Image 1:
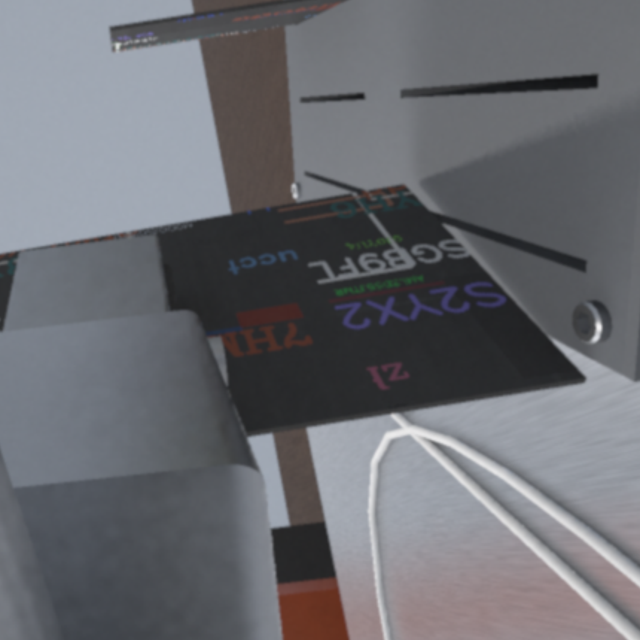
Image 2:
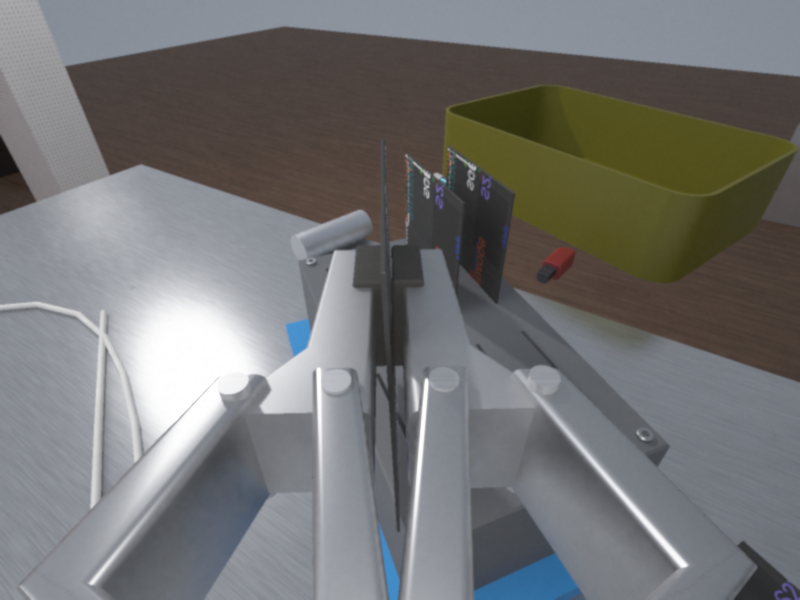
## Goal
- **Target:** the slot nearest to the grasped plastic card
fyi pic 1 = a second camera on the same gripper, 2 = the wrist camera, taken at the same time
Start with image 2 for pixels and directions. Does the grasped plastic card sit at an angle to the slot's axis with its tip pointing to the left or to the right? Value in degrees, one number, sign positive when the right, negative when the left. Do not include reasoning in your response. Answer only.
1
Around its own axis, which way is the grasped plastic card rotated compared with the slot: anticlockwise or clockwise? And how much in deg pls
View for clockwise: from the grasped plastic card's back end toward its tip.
20 deg clockwise
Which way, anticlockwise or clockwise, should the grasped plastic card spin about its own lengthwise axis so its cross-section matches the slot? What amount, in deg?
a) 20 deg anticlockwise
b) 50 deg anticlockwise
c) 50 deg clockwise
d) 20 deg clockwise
a
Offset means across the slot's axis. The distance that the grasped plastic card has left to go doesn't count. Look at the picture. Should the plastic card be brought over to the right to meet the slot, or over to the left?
right
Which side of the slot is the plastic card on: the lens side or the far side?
the lens side
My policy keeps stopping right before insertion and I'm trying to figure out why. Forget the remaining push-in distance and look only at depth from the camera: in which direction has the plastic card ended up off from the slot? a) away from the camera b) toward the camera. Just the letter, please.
b
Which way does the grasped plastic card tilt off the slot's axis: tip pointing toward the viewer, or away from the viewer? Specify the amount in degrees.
2 deg away
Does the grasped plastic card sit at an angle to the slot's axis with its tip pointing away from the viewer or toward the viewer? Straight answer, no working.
away
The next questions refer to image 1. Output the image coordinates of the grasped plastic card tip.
[477, 262]
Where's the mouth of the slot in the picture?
[471, 228]
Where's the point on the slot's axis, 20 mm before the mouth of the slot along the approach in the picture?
[342, 246]
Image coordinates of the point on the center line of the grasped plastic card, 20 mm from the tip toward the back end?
[346, 284]
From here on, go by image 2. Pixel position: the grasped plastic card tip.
[396, 443]
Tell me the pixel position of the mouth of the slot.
[405, 431]
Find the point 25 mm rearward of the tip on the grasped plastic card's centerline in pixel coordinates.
[393, 392]
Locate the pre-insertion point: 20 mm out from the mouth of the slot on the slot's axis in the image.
[405, 390]
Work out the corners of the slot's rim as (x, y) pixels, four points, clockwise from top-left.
[376, 375], [380, 374], [443, 505], [438, 507]
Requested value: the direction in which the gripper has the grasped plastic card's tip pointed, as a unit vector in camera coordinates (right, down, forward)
[0.02, 0.77, 0.64]
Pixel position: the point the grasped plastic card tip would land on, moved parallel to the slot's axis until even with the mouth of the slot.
[396, 445]
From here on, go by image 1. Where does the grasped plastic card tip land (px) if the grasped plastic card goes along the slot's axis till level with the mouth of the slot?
[483, 262]
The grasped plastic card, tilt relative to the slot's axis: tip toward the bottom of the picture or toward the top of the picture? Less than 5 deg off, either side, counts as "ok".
ok
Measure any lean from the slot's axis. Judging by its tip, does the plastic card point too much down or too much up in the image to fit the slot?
up
